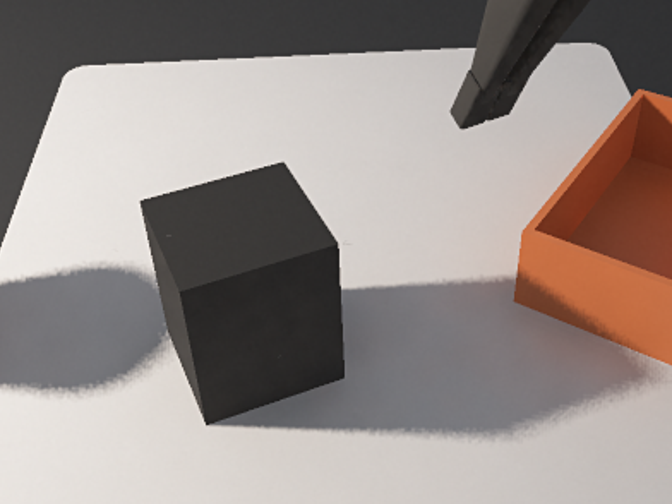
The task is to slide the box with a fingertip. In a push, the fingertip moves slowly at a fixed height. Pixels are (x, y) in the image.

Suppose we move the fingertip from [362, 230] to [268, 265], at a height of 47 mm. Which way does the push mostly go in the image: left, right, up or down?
left

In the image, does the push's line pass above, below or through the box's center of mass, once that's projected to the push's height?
Through it

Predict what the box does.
It slides along with almost no turn.
